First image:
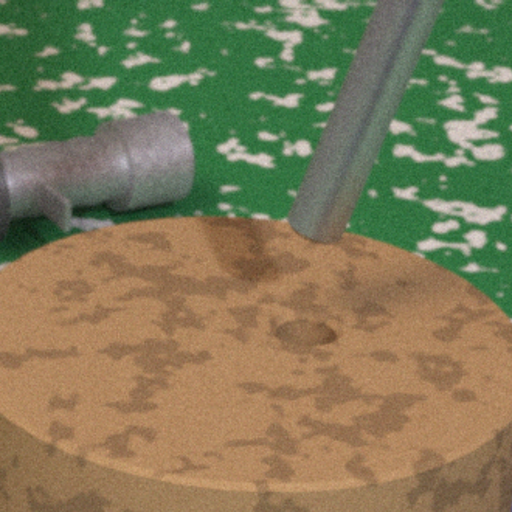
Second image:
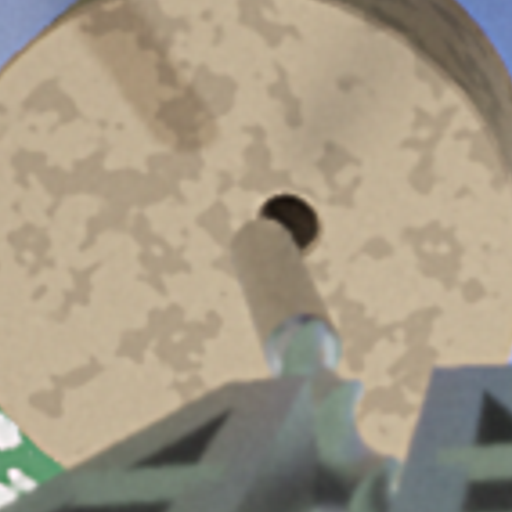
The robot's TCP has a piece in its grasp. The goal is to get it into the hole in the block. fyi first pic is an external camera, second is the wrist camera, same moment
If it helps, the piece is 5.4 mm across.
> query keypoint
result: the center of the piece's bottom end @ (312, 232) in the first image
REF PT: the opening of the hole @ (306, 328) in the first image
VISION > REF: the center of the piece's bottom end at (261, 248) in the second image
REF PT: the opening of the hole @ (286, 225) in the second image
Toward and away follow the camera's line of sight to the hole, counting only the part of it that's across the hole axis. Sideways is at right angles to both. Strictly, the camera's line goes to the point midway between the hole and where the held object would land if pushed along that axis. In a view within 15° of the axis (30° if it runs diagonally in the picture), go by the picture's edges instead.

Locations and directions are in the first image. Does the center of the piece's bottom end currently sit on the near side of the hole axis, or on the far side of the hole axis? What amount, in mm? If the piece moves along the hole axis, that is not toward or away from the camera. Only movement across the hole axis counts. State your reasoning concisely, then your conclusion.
The first image: leading end at (312, 232), hole at (306, 328)
The second image: leading end at (261, 248), hole at (286, 225)
Let g be the gap along the axis, d the offset away from the first image's camera, and s the offset to the right in the first image
s ≈ -0.3 mm
In the first image it looks 8.9 mm out along the axis: 0.89 g + 0.46 d = 8.9
In the second image it looks 2.6 mm out along the axis: 0.38 g - 0.72 d - 0.59 s = 2.6
Solving: g = 9.2 mm, d = 1.5 mm
So: 1.5 mm to the far side
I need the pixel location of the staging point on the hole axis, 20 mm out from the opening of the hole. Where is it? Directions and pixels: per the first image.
(324, 132)
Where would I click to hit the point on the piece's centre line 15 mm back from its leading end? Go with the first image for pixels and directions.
(372, 89)
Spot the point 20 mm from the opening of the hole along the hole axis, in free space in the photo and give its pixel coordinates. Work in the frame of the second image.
(247, 313)
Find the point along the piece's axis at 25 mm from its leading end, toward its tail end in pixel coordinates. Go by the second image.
(297, 335)
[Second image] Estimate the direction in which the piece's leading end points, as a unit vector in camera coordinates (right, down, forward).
[-0.30, -0.20, 0.93]
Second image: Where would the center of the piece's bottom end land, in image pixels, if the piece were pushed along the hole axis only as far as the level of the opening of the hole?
(278, 211)
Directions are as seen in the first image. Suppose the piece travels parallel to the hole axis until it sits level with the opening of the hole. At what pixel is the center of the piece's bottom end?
(304, 320)
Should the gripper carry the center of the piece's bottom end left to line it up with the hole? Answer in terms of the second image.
No
